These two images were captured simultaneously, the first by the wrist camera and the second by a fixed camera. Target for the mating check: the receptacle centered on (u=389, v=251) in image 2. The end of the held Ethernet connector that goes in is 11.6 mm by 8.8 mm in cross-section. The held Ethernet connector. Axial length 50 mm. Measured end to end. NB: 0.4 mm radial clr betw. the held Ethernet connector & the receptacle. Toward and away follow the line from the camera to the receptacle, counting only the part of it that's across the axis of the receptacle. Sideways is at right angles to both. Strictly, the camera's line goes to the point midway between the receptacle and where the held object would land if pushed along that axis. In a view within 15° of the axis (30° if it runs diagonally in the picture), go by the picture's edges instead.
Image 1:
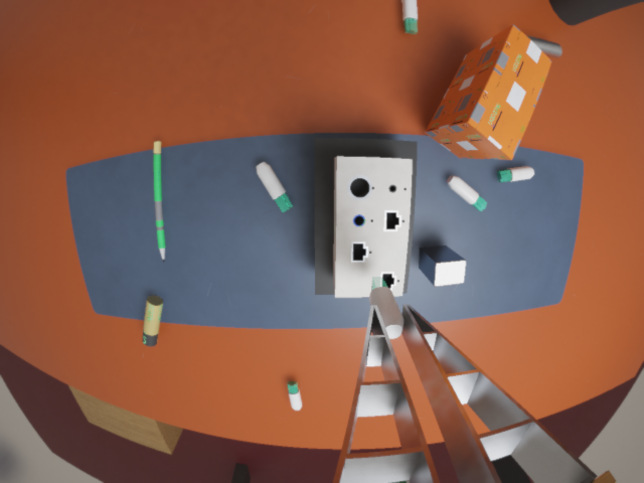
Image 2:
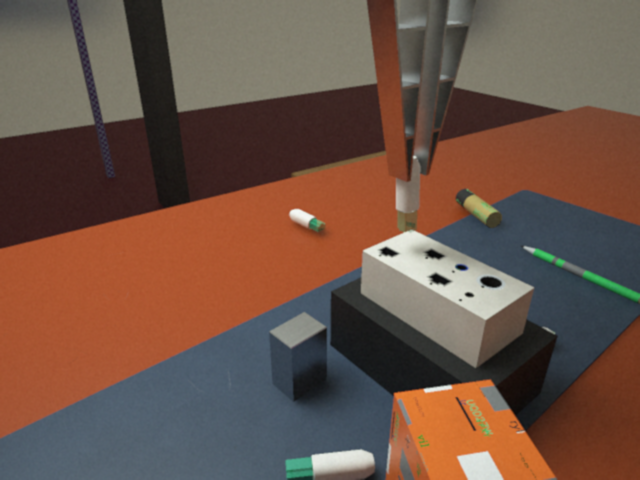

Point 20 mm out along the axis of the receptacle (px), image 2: [391, 226]
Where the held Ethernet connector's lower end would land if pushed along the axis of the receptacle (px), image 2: [405, 249]
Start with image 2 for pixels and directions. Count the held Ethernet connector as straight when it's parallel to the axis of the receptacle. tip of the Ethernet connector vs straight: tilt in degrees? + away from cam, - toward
-3°
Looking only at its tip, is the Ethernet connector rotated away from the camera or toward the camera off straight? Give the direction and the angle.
Toward the camera, 3°
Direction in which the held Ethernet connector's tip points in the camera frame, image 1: [-0.01, -0.35, 0.94]
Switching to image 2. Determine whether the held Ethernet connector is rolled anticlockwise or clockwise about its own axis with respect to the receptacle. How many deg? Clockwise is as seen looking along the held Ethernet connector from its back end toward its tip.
0 deg
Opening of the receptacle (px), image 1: [386, 281]
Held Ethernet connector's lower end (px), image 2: [407, 229]
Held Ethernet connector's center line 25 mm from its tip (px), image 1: [383, 305]
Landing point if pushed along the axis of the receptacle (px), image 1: [372, 275]
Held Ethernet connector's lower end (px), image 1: [376, 284]
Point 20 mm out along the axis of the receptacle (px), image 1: [393, 293]
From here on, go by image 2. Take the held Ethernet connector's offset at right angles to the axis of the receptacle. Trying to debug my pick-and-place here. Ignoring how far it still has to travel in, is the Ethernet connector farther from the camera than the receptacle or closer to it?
Farther
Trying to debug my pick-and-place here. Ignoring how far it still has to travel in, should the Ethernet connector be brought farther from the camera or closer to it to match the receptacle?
Closer
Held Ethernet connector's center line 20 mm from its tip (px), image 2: [407, 201]
